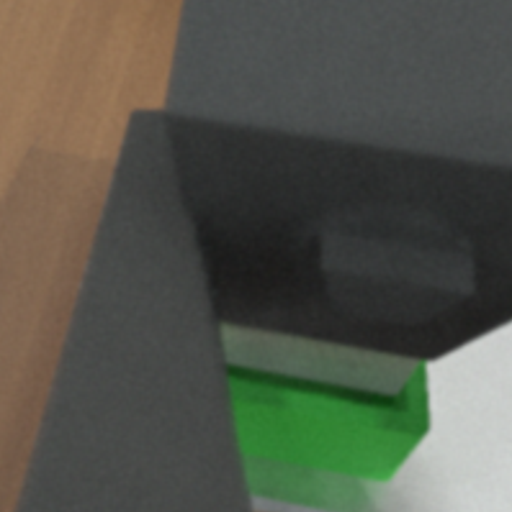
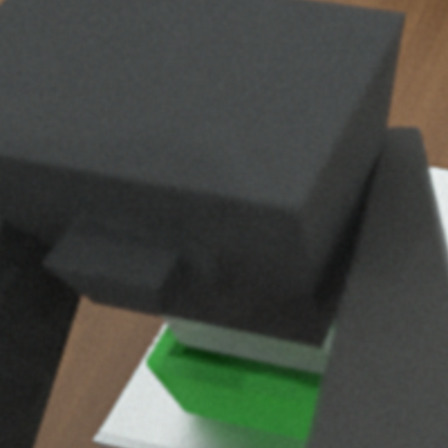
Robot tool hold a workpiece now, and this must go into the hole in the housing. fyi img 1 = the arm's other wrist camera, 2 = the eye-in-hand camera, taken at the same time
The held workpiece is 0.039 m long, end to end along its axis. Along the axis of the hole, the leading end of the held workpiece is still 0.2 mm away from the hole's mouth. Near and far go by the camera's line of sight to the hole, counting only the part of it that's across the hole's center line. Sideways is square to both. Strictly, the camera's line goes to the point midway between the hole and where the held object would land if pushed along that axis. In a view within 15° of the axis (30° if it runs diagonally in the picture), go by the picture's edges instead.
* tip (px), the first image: (296, 331)
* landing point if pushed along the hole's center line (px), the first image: (296, 332)
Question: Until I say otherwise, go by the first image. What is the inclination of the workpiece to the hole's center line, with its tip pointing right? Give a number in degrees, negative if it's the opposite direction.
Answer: 0
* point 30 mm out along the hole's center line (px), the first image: (389, 130)
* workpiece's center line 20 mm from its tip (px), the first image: (353, 209)
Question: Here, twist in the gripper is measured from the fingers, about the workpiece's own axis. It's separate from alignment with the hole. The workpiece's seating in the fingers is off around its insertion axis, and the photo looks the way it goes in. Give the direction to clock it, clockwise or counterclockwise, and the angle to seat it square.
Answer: counterclockwise, 13°
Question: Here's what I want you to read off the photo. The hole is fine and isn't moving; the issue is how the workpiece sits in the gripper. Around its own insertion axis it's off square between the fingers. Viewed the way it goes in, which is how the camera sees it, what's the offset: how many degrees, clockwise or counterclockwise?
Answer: 13 degrees clockwise
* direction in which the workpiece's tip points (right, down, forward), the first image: [0.00, 0.64, 0.77]
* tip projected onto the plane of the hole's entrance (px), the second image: (280, 322)
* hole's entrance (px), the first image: (296, 333)
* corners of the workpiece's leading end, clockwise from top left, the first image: (212, 274), (386, 305), (389, 394), (203, 358)
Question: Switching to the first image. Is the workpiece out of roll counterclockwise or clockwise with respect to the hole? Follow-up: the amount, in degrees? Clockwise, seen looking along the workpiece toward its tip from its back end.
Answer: 0 degrees
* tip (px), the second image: (280, 321)
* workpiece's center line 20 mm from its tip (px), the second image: (227, 214)
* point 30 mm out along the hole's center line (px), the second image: (190, 145)
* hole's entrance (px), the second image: (280, 322)
